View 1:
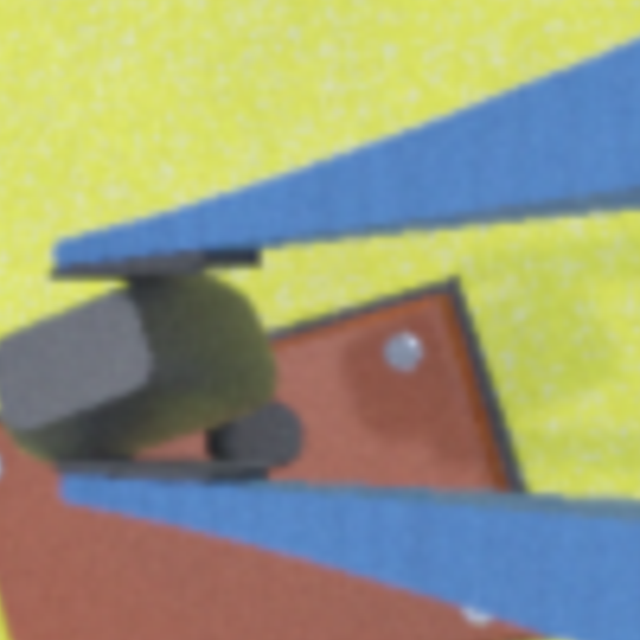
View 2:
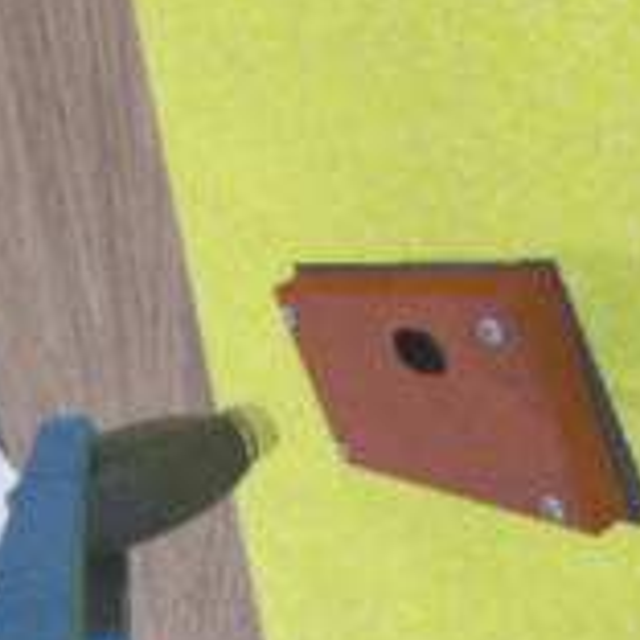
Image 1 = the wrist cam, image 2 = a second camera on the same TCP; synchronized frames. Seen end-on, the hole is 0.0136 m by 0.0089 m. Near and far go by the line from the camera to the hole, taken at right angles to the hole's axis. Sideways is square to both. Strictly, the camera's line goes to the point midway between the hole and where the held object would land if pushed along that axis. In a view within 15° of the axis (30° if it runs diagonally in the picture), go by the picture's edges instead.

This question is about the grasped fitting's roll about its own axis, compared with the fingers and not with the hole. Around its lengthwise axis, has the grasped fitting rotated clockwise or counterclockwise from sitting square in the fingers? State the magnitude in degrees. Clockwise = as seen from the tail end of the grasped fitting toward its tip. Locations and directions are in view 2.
counterclockwise, 18 deg
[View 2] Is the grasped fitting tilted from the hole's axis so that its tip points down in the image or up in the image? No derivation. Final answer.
down
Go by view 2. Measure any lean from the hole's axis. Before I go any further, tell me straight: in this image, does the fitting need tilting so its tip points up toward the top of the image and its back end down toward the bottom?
Yes
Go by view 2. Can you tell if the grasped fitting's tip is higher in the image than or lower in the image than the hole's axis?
higher
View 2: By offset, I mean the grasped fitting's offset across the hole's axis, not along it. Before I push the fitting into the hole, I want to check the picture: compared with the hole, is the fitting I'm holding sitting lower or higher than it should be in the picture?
higher
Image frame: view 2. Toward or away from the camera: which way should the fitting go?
Away from the camera
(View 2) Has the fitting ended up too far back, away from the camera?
No
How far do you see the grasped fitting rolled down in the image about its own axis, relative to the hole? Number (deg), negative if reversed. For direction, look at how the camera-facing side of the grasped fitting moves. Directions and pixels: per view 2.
-5
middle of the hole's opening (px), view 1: (254, 439)
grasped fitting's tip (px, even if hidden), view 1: (218, 383)
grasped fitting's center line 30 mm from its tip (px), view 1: (103, 367)
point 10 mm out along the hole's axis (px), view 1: (228, 449)
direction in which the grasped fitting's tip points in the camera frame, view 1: [0.49, 0.08, 0.87]
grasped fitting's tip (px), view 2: (257, 426)
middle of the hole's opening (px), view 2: (418, 352)
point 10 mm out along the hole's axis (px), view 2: (374, 380)
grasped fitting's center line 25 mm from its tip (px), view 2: (109, 491)
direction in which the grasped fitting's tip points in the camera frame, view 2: [0.86, -0.36, 0.36]
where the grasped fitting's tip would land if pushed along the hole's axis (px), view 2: (446, 310)
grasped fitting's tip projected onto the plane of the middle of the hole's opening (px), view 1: (319, 352)
